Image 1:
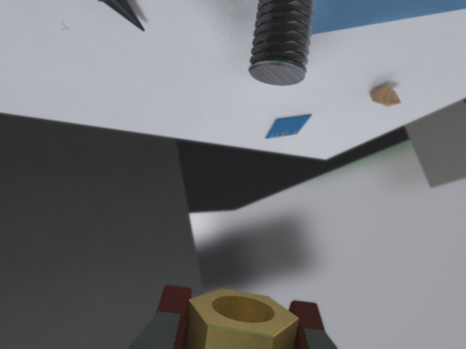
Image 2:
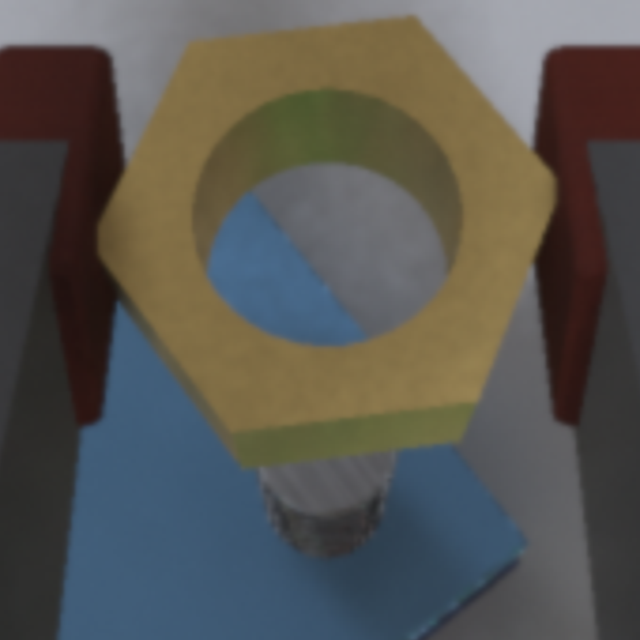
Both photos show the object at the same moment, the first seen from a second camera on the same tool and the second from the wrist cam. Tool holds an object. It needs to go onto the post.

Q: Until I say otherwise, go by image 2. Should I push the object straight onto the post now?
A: Yes. It's lined up and straight, so slide it straight on.

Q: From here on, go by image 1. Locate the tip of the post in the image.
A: (276, 76)

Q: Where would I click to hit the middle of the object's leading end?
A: (243, 308)

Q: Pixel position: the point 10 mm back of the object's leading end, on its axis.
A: (237, 346)

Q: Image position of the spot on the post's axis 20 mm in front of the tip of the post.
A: (266, 147)

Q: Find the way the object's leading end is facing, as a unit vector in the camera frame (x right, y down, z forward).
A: [0.14, -0.99, 0.05]

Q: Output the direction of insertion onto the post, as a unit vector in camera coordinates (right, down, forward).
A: [0.14, -0.99, 0.05]

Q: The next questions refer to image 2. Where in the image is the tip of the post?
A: (325, 443)

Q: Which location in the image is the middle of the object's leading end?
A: (327, 275)

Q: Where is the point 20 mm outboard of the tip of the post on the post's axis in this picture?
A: (324, 404)

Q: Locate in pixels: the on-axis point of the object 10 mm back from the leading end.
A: (327, 231)

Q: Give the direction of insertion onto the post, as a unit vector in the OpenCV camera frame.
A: [0.00, 0.34, 0.94]

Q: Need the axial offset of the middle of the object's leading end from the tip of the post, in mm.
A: 63.2

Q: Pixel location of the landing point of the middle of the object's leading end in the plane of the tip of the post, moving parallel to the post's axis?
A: (327, 442)

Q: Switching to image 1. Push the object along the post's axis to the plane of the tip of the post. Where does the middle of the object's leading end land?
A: (275, 76)

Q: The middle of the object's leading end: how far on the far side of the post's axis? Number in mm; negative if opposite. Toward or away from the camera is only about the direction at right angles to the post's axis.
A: 0.1
